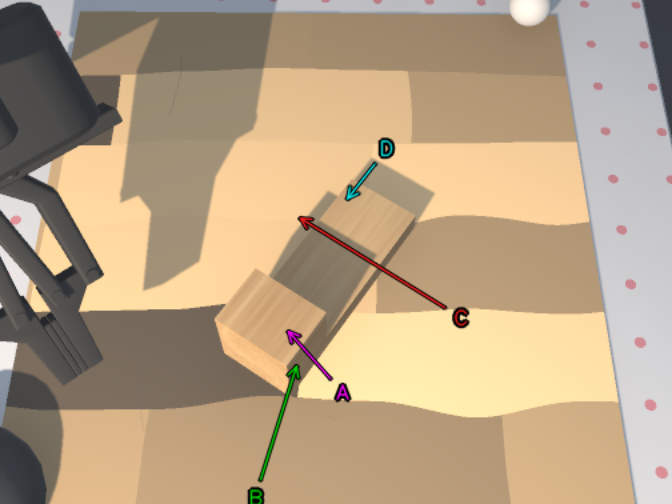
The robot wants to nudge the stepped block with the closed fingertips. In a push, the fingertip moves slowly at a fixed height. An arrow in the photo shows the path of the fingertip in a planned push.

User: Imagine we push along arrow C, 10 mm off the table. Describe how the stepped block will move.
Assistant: It slides, and turns counterclockwise by about 50° (seen from above).
